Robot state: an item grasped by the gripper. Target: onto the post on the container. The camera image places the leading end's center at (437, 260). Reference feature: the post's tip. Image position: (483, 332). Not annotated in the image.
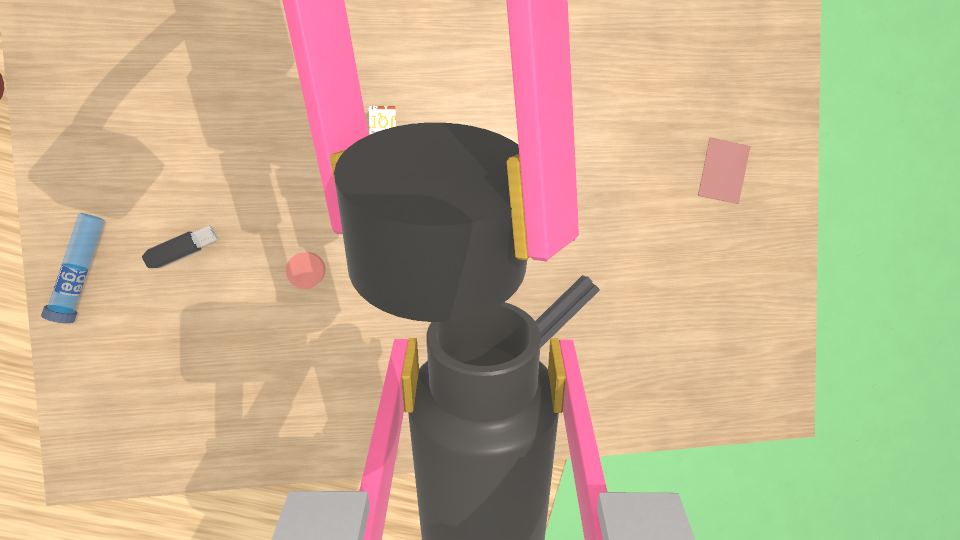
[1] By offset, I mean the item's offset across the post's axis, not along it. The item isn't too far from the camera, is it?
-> No, it isn't.
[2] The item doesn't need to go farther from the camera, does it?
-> Yes, it does.
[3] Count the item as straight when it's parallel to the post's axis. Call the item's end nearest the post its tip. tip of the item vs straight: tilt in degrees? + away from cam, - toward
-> +5°
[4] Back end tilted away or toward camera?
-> toward
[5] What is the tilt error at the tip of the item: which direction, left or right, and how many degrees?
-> Left, 2°
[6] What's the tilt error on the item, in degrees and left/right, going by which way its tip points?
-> 2° left
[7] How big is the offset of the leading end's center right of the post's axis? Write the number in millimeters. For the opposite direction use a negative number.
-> -9
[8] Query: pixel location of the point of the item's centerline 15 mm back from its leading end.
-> (436, 190)
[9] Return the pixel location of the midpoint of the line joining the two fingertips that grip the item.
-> (445, 237)
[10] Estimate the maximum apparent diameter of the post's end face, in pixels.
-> 110 px
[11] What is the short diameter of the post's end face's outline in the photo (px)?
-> 72 px
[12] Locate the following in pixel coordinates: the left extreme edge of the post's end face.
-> (428, 334)
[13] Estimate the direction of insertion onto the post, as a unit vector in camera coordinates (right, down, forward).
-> [0.00, 0.82, 0.57]
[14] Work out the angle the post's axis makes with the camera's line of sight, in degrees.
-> 49°
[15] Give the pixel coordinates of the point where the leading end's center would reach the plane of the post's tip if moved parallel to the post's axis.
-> (443, 374)
